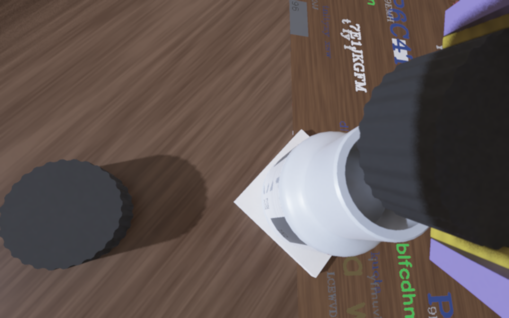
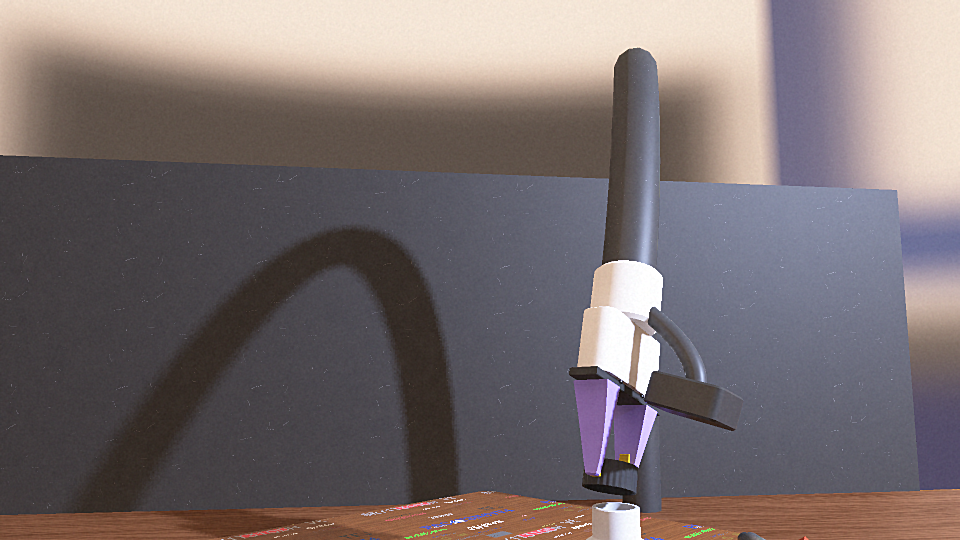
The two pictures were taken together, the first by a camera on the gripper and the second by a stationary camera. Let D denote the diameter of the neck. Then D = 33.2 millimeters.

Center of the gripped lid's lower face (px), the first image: (426, 140)
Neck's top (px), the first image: (390, 178)
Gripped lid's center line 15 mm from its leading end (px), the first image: (501, 141)
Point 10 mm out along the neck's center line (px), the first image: (420, 171)
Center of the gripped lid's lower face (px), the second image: (608, 489)
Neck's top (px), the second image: (615, 506)
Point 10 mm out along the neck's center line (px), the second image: (615, 491)
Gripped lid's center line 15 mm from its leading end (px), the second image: (610, 468)
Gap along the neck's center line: 12.2 mm
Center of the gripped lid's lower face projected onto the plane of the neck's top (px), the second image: (609, 507)
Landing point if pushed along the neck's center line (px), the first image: (389, 153)
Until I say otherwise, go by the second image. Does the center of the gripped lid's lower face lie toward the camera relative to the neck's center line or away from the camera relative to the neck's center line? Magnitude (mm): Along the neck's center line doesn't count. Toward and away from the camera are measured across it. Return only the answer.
Toward, 5.4 mm
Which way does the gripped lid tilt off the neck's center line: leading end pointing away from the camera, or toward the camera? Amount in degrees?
Toward, 18°
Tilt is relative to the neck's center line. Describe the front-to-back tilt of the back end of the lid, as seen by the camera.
Leaning away from the camera
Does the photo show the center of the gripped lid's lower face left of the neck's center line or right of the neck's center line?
Left
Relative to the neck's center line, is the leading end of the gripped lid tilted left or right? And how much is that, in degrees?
Left, 7°
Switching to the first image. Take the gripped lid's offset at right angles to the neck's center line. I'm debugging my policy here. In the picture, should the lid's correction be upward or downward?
Downward
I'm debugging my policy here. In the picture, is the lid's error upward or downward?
Upward
